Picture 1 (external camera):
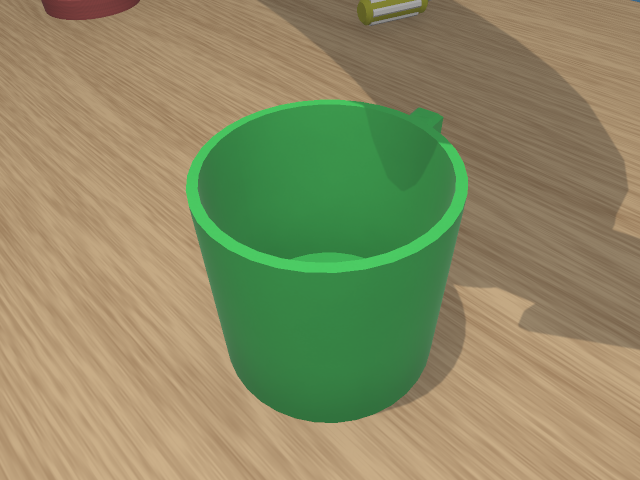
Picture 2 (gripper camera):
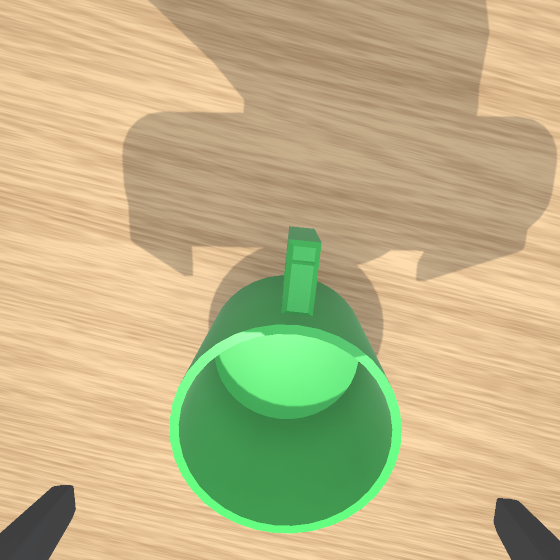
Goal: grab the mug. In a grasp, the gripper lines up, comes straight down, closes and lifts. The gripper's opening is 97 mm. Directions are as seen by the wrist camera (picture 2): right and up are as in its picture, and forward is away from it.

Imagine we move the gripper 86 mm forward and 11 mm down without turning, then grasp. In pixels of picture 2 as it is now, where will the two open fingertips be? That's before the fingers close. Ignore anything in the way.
(168, 423) and (394, 429)

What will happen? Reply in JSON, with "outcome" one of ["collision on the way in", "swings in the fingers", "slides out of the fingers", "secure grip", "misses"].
{"outcome": "secure grip"}

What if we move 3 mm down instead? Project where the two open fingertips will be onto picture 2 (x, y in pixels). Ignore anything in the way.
(74, 510) and (494, 523)

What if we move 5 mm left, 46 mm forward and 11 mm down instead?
(125, 461) and (413, 469)

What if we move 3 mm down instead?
(74, 512) and (494, 525)

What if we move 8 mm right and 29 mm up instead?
(110, 374) and (531, 385)

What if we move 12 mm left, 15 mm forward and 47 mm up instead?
(56, 292) and (421, 300)

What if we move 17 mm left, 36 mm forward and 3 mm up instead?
(75, 431) and (383, 440)
